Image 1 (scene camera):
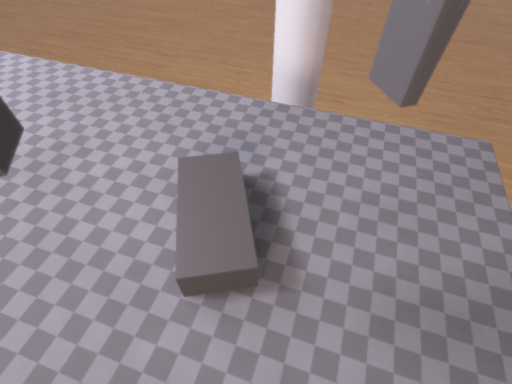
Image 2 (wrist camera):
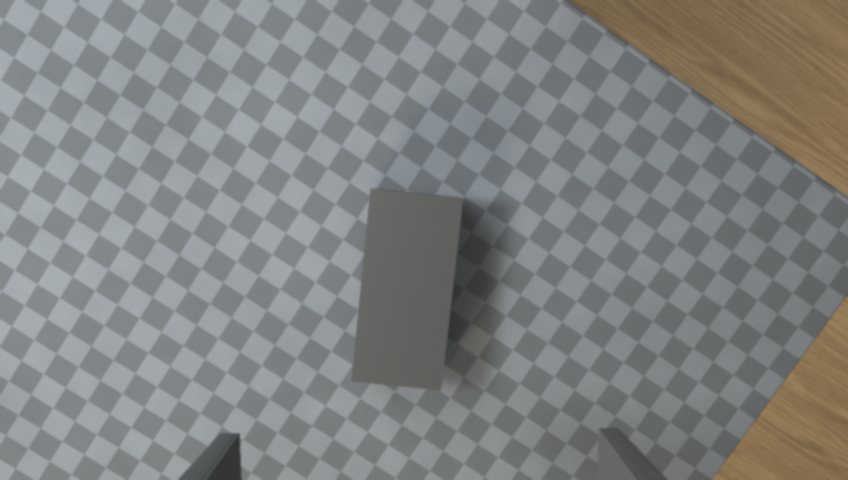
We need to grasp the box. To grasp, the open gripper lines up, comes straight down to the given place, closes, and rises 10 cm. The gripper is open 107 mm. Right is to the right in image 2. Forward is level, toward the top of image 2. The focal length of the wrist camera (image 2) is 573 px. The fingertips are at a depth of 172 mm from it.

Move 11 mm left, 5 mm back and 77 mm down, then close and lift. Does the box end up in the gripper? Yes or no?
No

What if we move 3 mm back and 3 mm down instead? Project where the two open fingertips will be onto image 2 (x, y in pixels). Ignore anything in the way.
(244, 468) and (594, 462)

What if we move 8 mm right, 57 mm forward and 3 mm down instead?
(266, 272) and (627, 268)
